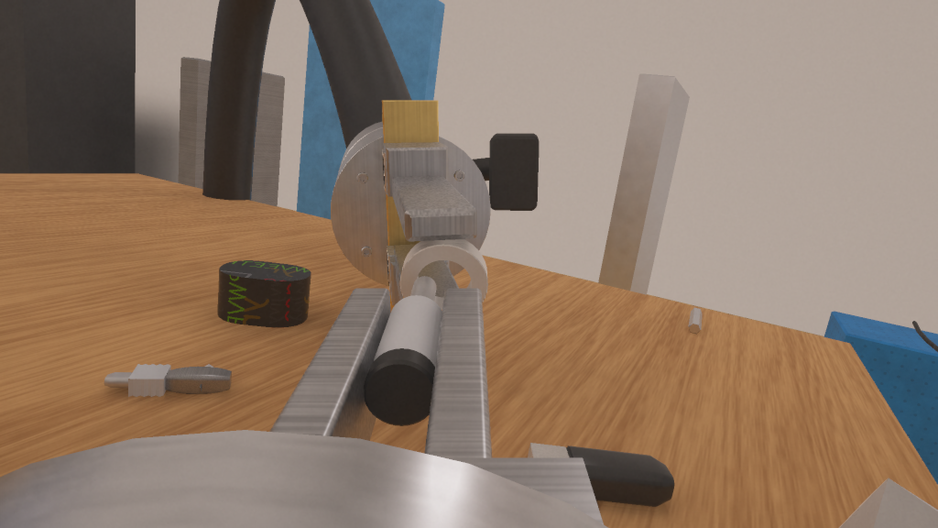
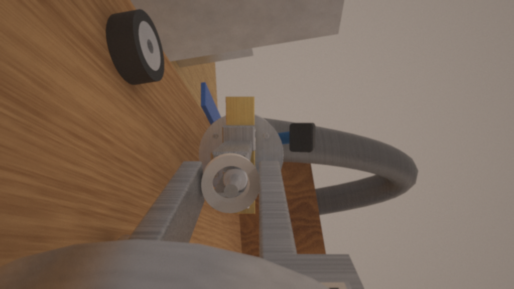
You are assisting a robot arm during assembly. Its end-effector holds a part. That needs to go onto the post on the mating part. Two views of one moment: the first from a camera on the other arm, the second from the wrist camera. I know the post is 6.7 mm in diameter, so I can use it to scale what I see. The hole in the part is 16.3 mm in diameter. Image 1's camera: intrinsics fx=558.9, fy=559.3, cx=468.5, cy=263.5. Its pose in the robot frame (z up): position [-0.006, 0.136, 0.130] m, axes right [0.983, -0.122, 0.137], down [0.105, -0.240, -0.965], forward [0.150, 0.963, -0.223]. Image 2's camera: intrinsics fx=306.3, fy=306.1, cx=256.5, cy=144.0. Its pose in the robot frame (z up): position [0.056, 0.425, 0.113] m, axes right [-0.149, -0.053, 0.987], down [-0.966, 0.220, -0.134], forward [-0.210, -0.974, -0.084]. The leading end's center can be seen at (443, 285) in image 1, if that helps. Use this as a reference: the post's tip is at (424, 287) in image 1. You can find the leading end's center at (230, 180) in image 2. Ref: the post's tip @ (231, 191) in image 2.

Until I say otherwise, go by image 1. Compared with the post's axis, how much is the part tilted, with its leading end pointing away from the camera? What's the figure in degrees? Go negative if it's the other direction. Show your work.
Leading end at (443, 285)
10 mm back along its center line: (445, 270)
If it were straight, that would be at (445, 274)
The difference has a component of 4.8 px closer to the camera
At about 3.1 px/mm, that's 4.8 / 3.1 = 1.5 mm
Its rear end leans asin(1.5 / 10) = 9° that way, so its leading end points farther from the camera
Answer: +9
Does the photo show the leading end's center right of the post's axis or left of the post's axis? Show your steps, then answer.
Leading end at (443, 285), post at (424, 287)
Gap along the axis ≈ 2.1 mm
Pushed straight on, it lands at (443, 287)
Its miss has a component of 18.6 px right
Scale that way ≈ 3.48 px/mm
Offset = 18.6 / 3.48 = 5.3 mm
Answer: right
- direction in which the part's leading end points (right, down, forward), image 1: [0.00, 0.44, -0.90]
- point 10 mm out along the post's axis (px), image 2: (229, 197)
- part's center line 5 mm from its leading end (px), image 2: (230, 183)
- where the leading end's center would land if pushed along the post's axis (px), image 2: (230, 179)
